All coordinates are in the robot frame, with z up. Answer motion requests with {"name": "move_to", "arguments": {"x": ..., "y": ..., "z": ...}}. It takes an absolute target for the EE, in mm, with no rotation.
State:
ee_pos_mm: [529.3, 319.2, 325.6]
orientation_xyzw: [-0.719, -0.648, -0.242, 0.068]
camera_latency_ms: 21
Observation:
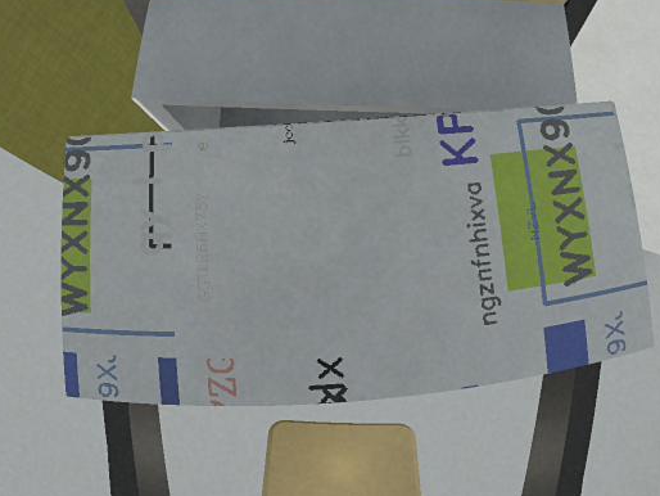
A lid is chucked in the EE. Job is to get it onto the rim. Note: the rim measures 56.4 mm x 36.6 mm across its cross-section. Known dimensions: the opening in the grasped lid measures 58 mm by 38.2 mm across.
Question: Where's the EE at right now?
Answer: [529.3, 319.2, 325.6]
